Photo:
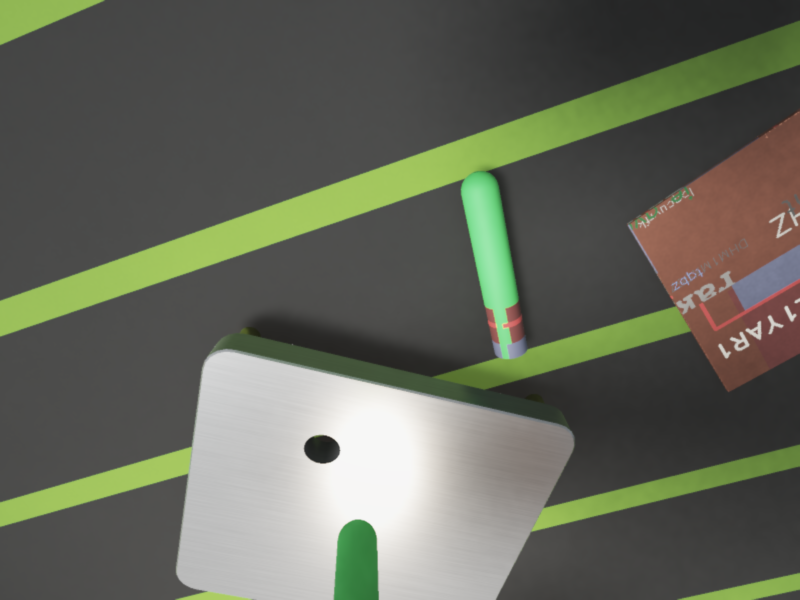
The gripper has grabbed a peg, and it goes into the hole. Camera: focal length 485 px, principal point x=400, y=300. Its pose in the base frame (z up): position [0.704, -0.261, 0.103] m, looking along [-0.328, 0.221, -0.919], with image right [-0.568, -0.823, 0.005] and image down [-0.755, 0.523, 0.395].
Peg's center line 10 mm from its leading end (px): x=356, y=571

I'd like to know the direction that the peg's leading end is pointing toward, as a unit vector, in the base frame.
[0.03, 0.05, -1.00]
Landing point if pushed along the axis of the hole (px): x=363, y=463
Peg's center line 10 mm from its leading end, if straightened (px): x=353, y=571
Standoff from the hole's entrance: 16.9 mm
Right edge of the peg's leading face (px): x=366, y=525

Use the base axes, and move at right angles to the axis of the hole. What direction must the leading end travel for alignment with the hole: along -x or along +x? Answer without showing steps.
+x

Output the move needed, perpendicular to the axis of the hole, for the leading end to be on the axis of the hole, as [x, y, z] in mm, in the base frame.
[8.5, 5.2, 0.0]
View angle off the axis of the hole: 41.1 degrees
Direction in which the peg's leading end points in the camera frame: [-0.06, -0.39, 0.92]
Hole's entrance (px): x=322, y=449

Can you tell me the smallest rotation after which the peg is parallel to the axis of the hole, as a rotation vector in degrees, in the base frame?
[-3, 2, 0]
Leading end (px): x=357, y=524

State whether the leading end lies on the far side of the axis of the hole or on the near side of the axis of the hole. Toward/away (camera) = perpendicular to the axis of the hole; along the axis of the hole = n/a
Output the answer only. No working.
Far side

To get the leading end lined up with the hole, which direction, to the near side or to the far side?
Near side

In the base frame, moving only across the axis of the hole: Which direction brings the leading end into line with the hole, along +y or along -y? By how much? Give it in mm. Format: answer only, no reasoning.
5.2 mm +y

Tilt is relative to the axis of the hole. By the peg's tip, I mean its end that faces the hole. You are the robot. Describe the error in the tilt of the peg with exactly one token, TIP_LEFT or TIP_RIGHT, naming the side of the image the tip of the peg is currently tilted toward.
TIP_LEFT

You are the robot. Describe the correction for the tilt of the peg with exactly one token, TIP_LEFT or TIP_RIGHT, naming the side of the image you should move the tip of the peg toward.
TIP_RIGHT
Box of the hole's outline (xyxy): [303, 434, 340, 463]
